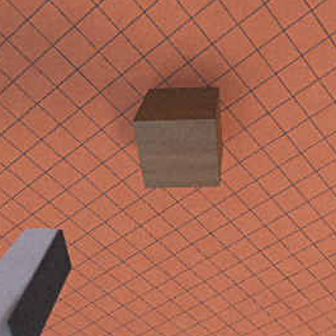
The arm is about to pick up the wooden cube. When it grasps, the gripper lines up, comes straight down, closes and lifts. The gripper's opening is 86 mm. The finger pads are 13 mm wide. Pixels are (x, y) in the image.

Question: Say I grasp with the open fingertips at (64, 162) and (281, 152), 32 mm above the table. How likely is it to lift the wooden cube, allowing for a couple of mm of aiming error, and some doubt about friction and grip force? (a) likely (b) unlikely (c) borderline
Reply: c
